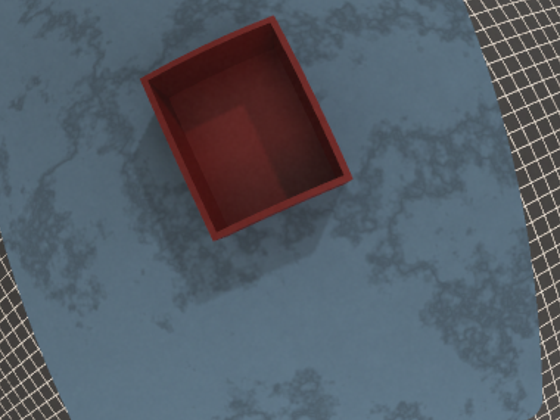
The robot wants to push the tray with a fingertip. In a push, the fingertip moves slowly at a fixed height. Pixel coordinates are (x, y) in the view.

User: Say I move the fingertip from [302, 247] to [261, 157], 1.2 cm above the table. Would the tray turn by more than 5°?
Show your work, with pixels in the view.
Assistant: In the view, it goes mostly up.
The center of mass is at [248, 131].
The push's line passes through the center of mass.
Pushing up, through the center of mass, slides it with almost no turn.
Answer: No.
